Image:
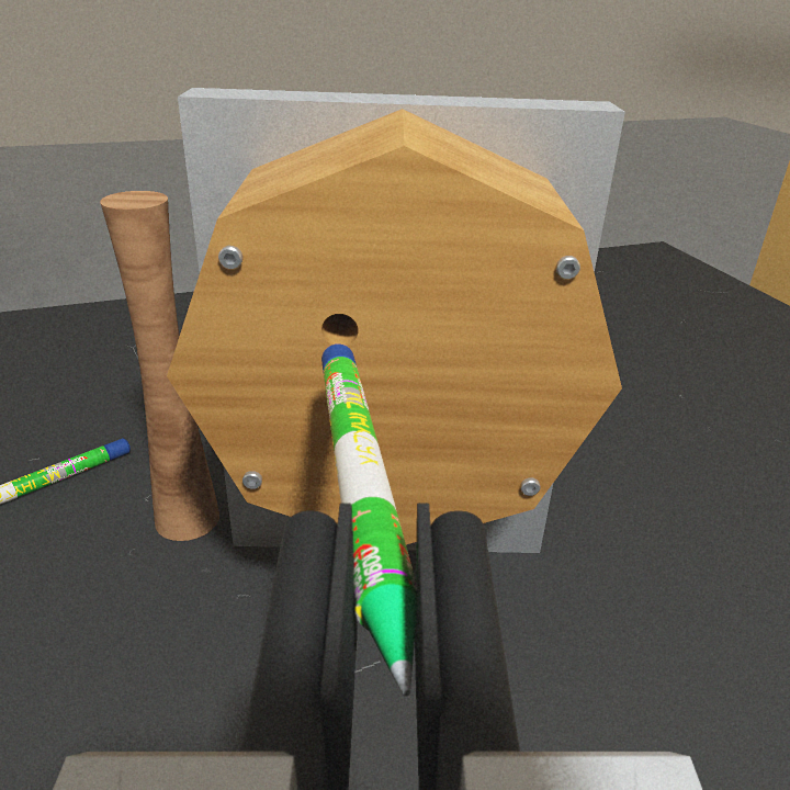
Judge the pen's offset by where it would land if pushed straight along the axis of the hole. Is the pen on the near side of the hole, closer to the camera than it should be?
No

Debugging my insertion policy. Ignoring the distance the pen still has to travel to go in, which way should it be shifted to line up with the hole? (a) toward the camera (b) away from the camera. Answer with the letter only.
a

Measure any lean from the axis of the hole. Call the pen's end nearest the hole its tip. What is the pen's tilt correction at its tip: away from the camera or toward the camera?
The tip needs 11° toward the camera.

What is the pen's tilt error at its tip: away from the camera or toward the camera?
The tip is off by 11° away from the camera.

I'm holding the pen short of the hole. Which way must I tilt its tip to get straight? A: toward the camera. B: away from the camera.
A

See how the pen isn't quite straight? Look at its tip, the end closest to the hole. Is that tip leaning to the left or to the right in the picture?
Left

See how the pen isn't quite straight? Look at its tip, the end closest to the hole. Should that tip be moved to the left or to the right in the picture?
Right

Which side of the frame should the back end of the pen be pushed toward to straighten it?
Left
